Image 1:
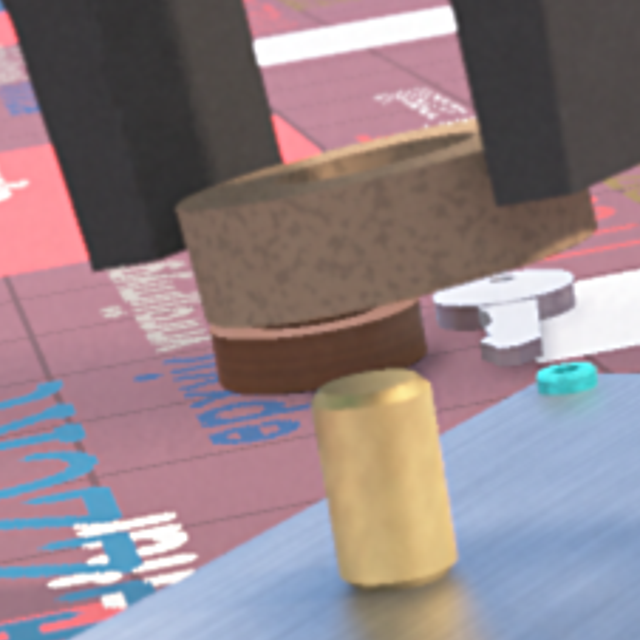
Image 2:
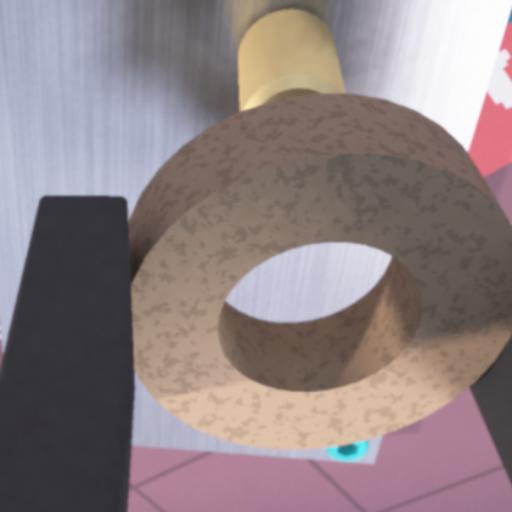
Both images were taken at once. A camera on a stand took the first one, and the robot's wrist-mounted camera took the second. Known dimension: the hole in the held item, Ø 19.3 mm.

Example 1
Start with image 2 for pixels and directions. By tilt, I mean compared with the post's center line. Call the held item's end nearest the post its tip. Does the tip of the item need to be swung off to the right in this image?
Yes.
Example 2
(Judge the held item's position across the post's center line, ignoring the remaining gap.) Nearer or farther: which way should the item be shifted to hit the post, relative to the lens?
Nearer
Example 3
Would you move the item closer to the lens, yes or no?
Yes
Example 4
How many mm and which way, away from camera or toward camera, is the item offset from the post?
10.8 mm away from the camera.
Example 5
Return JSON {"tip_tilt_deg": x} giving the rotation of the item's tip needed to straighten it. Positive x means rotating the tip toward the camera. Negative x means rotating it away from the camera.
{"tip_tilt_deg": -2}
